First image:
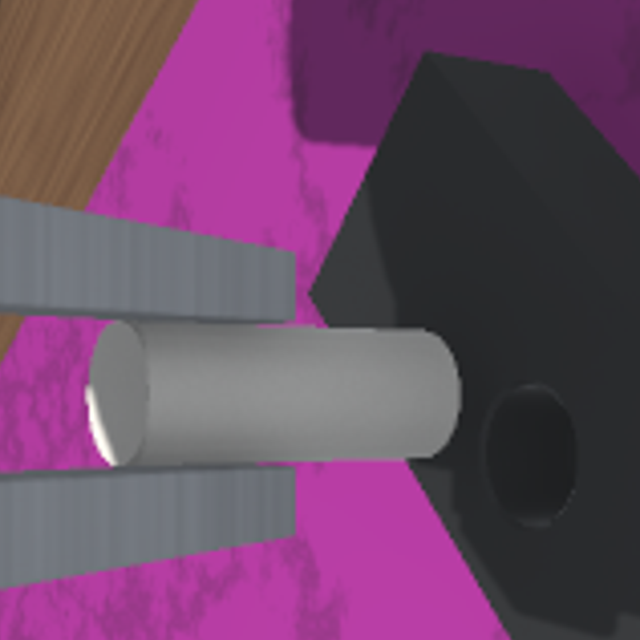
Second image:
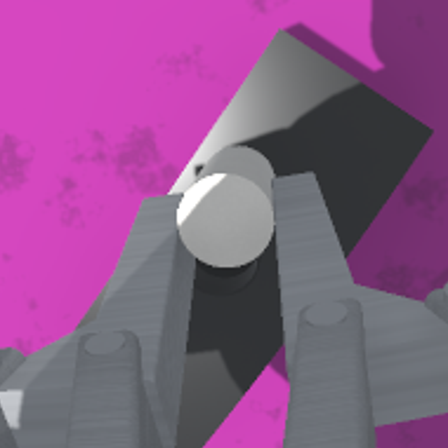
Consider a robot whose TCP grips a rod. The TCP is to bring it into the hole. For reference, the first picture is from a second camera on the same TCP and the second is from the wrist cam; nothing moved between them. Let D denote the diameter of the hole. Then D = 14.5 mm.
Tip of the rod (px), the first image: (420, 394)
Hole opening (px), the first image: (526, 455)
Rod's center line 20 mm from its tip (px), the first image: (264, 394)
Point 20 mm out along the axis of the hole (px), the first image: (365, 459)
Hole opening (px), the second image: (220, 259)
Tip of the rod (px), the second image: (237, 182)
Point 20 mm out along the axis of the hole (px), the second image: (211, 287)
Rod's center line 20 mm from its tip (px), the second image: (232, 201)
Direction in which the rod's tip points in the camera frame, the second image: [0.06, 0.03, 1.00]
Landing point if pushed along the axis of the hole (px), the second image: (238, 180)
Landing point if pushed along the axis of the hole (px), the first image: (438, 394)
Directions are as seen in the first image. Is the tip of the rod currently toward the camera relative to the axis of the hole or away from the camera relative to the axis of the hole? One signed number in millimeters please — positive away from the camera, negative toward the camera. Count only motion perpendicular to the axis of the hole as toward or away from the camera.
14.9
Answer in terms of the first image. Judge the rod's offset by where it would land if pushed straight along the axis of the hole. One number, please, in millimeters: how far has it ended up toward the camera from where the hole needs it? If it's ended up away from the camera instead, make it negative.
-14.9 mm
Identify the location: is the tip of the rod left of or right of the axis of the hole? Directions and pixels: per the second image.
Right
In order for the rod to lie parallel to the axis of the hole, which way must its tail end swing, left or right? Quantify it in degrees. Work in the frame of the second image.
0 degrees
